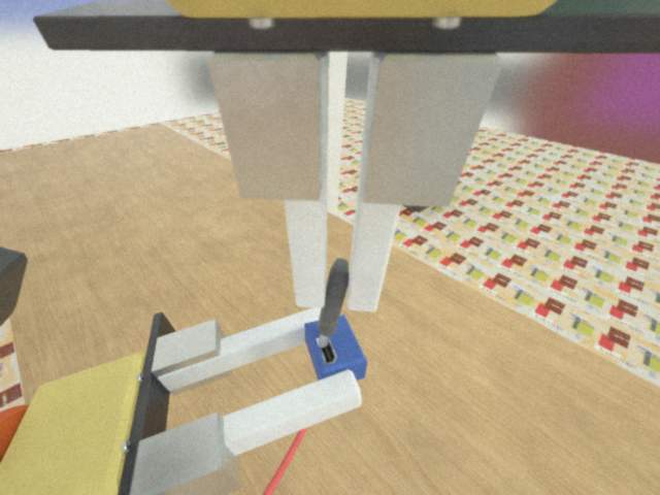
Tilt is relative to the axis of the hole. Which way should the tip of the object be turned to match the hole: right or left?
Right

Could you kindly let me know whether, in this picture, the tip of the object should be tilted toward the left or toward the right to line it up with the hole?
The tip should be tilted toward the right.

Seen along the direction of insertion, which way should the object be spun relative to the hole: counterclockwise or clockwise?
It should be spun counterclockwise.

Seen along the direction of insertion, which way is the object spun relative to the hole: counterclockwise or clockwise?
It's spun clockwise.

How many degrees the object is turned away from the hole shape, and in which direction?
22° clockwise

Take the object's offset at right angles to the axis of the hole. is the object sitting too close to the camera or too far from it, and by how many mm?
too far from the camera, 6.5 mm

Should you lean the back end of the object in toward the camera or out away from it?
toward

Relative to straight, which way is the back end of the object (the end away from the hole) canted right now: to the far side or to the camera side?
Far side

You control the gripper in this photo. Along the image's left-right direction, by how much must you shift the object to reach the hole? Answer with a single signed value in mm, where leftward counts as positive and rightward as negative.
-2.0 mm

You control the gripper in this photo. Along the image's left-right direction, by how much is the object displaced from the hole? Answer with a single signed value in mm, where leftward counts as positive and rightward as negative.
+2.0 mm

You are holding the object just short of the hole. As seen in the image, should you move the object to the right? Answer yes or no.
Yes
